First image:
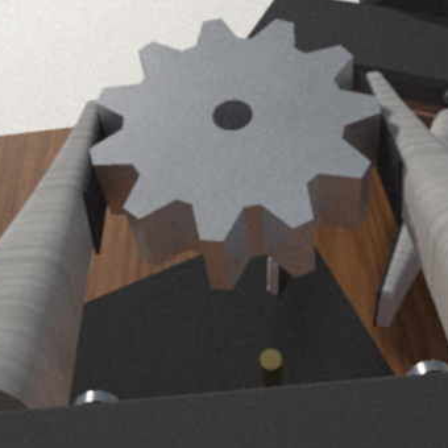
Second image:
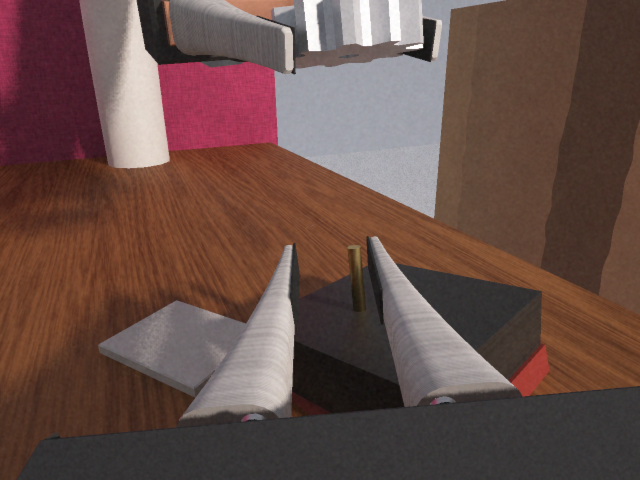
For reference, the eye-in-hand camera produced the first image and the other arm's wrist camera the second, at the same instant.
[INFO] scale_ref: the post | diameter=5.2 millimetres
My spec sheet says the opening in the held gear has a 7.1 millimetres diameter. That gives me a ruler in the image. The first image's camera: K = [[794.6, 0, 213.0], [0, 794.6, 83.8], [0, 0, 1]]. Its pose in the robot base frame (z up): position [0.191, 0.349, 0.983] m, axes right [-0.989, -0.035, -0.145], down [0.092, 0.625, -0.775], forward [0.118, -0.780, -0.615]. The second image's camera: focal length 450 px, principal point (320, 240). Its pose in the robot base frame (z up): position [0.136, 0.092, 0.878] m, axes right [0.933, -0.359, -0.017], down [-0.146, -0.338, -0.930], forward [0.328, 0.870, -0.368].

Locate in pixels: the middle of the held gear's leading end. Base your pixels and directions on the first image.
(239, 167)
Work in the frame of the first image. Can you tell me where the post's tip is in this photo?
(270, 359)
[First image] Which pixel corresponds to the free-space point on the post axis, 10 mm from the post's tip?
(269, 339)
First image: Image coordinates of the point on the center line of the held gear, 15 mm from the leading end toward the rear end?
(232, 115)
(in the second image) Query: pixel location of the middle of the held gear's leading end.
(349, 56)
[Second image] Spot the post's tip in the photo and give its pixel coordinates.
(354, 247)
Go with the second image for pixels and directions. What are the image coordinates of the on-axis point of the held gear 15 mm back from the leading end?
(344, 8)
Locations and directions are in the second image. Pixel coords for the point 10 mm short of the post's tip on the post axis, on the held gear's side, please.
(351, 222)
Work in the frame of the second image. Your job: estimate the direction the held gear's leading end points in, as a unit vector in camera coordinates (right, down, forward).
[0.11, 0.96, 0.25]
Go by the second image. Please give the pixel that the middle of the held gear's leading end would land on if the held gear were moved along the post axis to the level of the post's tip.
(365, 248)
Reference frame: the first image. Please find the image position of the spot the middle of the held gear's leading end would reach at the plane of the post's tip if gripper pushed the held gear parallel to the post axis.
(259, 340)
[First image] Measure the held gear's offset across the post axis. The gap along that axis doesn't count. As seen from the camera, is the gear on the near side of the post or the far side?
far
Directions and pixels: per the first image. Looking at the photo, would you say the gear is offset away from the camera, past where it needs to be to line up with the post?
Yes
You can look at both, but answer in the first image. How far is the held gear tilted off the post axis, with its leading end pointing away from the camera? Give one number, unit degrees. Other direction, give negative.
+1
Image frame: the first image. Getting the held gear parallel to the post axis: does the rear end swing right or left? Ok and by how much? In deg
right, 1°
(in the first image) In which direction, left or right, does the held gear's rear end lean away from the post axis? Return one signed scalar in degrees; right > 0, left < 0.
-1
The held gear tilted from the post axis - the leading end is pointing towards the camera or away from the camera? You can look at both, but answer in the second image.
towards
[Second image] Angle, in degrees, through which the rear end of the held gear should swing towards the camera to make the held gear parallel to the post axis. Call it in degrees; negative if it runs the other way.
+2
